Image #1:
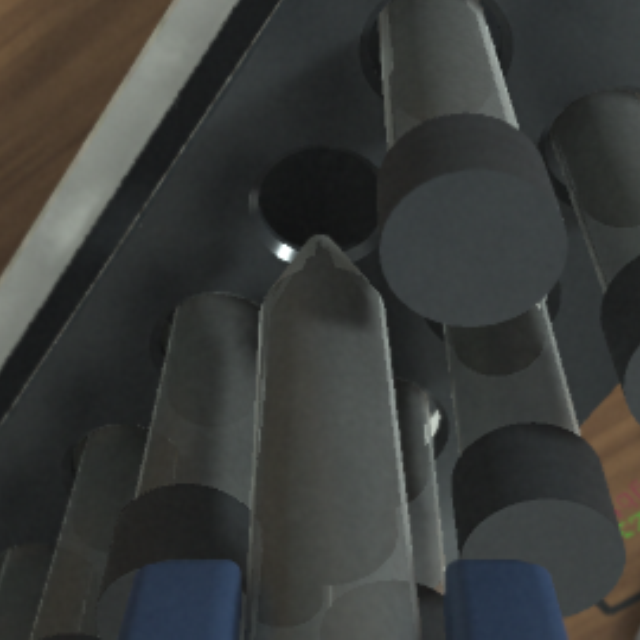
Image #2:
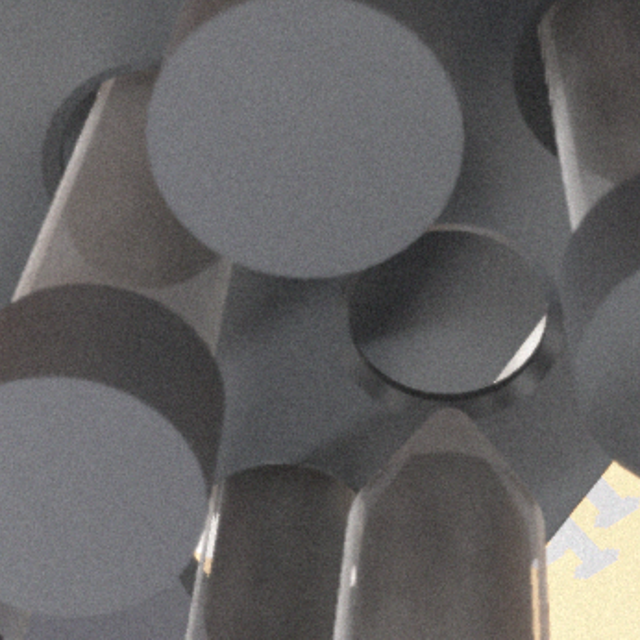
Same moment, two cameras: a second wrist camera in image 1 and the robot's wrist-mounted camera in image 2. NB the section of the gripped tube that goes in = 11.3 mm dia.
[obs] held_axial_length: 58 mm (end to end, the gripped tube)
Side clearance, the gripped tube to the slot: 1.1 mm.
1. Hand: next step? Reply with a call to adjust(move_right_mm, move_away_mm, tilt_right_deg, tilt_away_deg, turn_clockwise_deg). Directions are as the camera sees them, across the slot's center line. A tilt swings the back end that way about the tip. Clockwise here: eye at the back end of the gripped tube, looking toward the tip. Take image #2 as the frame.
adjust(0.1, -1.6, 2, 1, 0)
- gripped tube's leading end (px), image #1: (320, 246)
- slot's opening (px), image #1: (321, 207)
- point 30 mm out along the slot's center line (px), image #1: (314, 426)
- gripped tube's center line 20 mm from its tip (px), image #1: (325, 402)
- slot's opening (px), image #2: (448, 325)
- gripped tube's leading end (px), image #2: (449, 427)
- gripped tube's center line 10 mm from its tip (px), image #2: (446, 533)
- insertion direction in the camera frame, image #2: [0.00, -0.34, 0.94]
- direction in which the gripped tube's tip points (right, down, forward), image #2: [0.04, -0.33, 0.94]
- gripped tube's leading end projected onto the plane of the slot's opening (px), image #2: (447, 345)
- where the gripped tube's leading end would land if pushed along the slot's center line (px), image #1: (321, 195)

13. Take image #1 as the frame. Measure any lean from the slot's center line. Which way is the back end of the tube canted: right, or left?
It's canted right.

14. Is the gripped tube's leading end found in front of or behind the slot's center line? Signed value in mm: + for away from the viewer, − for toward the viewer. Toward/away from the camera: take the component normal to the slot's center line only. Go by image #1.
-1.6

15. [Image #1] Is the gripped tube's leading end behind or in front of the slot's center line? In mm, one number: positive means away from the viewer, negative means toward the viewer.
-1.6
